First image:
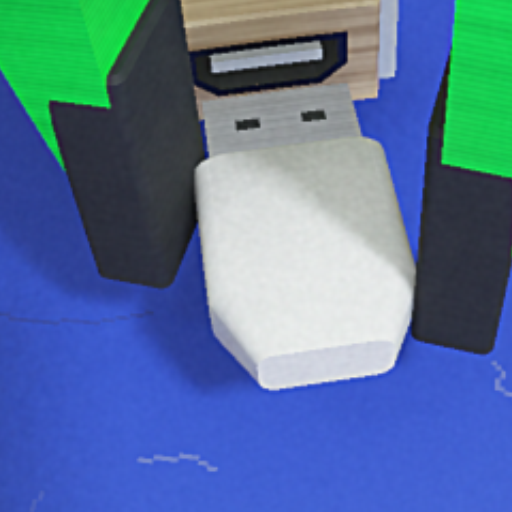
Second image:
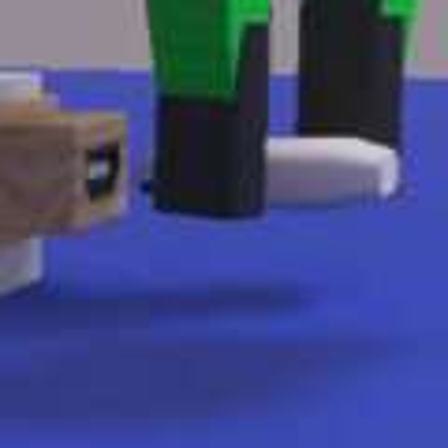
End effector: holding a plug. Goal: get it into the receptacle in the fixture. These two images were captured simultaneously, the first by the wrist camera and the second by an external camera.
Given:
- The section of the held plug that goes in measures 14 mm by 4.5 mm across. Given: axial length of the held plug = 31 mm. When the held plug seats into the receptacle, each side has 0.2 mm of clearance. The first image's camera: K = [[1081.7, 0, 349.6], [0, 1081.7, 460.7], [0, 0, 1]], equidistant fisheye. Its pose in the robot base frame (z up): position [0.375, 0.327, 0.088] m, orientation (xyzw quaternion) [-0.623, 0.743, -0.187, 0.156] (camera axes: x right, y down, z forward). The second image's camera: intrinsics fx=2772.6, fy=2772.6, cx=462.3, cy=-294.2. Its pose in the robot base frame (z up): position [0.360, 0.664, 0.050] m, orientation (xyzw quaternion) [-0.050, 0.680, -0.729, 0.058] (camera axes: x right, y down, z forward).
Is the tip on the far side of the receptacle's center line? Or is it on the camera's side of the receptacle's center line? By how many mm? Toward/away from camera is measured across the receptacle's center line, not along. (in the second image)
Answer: 0.0 mm
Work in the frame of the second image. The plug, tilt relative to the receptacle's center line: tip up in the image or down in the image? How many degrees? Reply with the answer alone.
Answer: 0°
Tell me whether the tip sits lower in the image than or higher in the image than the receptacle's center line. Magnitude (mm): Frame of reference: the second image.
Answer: 0.0 mm
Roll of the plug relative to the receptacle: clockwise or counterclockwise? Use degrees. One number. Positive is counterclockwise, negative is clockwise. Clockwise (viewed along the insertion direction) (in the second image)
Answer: 0
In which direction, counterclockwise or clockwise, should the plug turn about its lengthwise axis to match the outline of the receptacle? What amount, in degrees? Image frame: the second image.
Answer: 0°
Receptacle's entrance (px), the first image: [268, 65]
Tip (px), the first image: [275, 106]
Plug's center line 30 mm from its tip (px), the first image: [325, 359]
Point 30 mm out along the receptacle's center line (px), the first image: [314, 297]
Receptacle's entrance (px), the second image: [102, 171]
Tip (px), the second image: [151, 172]
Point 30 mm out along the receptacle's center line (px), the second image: [334, 173]
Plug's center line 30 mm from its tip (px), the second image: [384, 173]
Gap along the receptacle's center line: 6.3 mm
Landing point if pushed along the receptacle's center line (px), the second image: [102, 171]
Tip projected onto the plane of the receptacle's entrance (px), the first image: [267, 65]
